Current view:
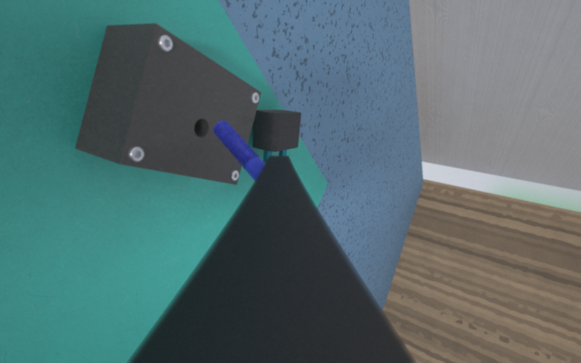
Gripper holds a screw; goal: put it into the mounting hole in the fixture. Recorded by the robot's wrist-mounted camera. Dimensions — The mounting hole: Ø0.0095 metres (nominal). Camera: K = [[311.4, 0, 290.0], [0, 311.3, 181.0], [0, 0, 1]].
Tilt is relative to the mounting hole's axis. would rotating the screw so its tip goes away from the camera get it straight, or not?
no

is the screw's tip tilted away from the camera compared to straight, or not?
yes

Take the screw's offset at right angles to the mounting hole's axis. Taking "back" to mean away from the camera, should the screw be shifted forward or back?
back

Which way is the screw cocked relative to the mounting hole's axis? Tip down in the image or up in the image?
Up

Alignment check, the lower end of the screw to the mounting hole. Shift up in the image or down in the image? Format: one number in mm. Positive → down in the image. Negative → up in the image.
+2.0

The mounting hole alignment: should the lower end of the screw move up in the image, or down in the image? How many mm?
Down, 2.0 mm
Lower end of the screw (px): (220, 127)
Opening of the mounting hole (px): (201, 128)
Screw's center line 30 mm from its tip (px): (257, 169)
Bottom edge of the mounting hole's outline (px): (200, 137)
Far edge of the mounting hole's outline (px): (208, 129)
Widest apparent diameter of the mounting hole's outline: 19 px
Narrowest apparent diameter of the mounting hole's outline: 14 px
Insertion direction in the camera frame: [-0.84, -0.23, 0.50]
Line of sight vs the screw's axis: 47°
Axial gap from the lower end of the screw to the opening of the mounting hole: 20.3 mm
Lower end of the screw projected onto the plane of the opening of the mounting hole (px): (190, 121)
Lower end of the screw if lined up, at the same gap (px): (231, 134)
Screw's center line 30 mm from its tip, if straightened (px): (274, 138)
